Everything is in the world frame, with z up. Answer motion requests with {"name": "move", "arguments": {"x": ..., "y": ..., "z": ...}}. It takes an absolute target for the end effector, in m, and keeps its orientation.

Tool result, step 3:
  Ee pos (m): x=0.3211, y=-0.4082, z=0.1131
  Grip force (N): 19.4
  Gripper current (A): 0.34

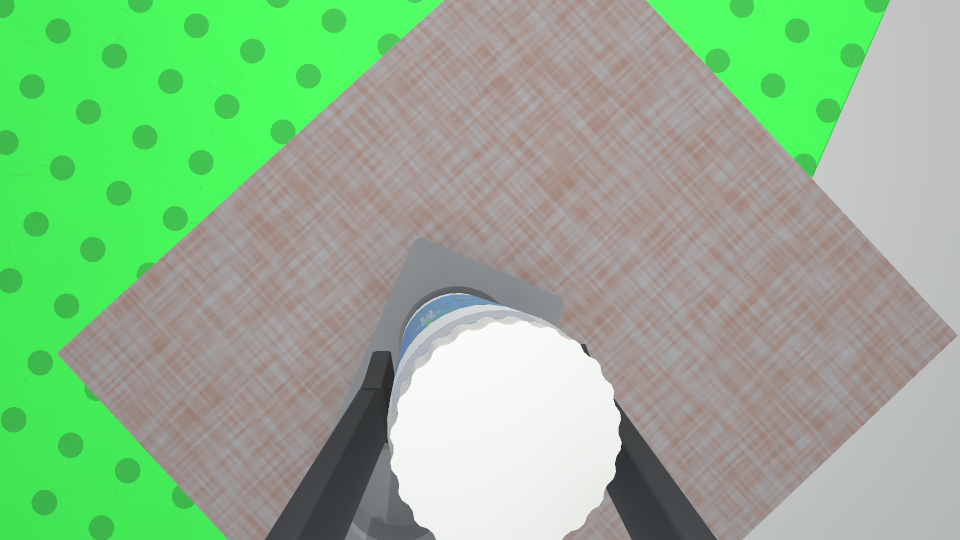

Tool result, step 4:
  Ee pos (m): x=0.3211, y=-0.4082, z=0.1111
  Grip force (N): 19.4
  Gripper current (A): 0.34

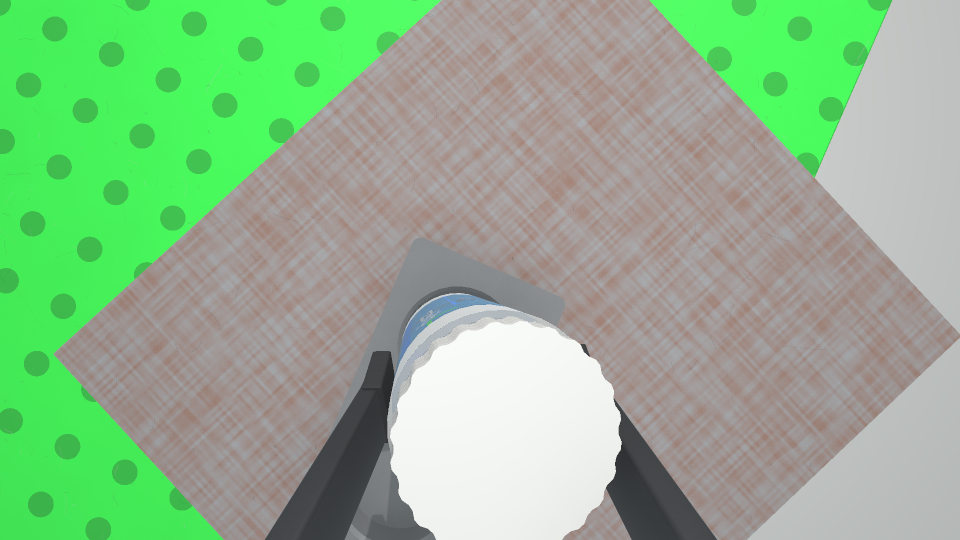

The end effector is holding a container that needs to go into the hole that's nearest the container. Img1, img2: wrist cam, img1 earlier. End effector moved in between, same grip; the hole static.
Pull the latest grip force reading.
19.4 N
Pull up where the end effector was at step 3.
x=0.3211, y=-0.4082, z=0.1131
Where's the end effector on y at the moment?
-0.4082 m
